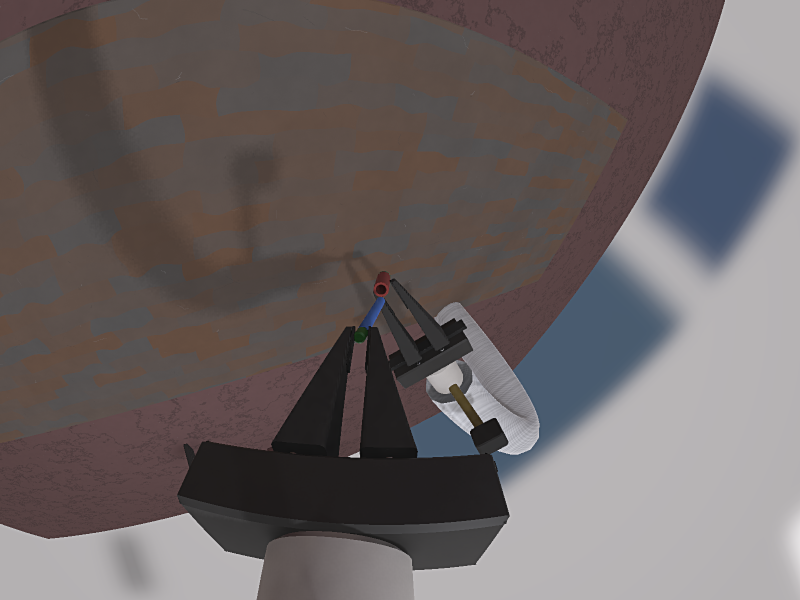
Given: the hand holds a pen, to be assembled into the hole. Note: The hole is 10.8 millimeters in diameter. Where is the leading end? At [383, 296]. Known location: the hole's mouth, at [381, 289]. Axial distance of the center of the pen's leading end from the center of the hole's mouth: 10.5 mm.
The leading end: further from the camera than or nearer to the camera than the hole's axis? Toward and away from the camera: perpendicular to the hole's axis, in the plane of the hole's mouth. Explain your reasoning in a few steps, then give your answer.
Leading end at [383, 296], hole at [381, 289]
Gap along the axis ≈ 10.5 mm
Pushed straight in, it lands at [384, 293]
Its miss has a component of 2.8 px further from the camera
Scale that way ≈ 0.94 px/mm
Offset = 2.8 / 0.94 = 3.0 mm
So: Further

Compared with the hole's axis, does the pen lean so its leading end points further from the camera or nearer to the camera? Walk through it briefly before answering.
If it were straight, the pen would be seen about 20° from end-on
It's seen about 15° from end-on
Its rear end leans 20 - 15 = 5° nearer to the camera, so its leading end points further from the camera
So: Further

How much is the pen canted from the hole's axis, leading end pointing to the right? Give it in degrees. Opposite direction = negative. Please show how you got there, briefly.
Leading end at [383, 296]
50 mm back along its center line: [375, 310]
If it were straight, that would be at [379, 316]
The difference has a component of 5.2 px to the left
At about 1.2 px/mm, that's 5.2 / 1.2 = 4.3 mm
Its rear end leans asin(4.3 / 50) = 5° that way, so its leading end points to the right
So: +5
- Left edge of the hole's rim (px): [375, 288]
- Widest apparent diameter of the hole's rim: 11 px
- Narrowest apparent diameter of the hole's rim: 10 px
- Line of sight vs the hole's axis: 19 degrees
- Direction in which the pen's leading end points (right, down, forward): [0.08, -0.23, 0.97]
